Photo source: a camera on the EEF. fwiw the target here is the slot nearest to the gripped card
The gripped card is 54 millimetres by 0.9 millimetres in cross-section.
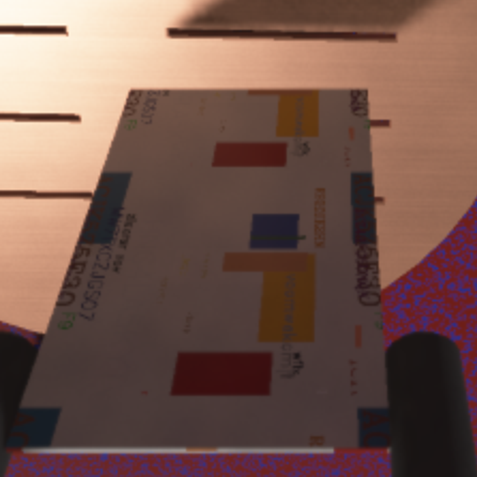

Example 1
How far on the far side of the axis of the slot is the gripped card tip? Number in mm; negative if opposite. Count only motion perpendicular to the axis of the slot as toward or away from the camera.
5.8
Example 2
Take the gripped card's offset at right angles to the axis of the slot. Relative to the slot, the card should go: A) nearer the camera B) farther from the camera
A
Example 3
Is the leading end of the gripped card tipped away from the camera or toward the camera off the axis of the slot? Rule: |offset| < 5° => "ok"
ok
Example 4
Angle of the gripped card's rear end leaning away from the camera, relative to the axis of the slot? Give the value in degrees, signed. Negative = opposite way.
0
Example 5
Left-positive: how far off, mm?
6.2 mm
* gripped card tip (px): [248, 90]
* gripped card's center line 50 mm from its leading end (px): [225, 256]
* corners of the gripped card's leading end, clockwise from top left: [136, 88], [361, 88], [361, 92], [136, 92]
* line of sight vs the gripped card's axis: 36°
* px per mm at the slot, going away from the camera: 3.5
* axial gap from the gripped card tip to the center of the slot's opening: 15.7 mm
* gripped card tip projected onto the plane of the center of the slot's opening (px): [254, 52]
